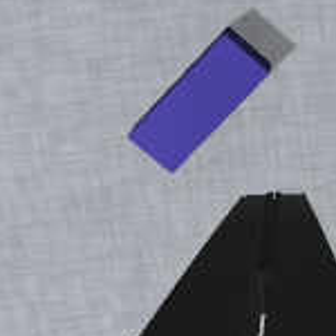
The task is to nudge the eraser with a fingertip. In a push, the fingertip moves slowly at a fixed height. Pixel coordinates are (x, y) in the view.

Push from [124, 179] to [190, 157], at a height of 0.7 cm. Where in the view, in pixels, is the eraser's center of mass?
[200, 100]

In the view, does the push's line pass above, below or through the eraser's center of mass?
Below it

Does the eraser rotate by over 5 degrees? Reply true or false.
true
